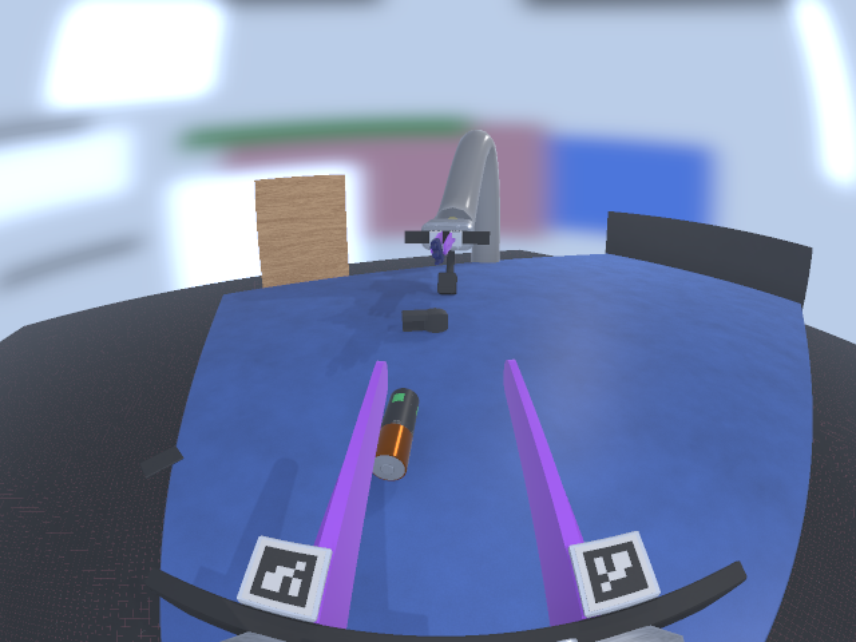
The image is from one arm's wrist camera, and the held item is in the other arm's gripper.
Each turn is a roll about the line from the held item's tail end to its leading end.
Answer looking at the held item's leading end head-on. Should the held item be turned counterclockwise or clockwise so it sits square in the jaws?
Clockwise
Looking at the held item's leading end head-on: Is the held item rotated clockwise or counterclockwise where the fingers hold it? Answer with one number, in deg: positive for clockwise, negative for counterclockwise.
-15
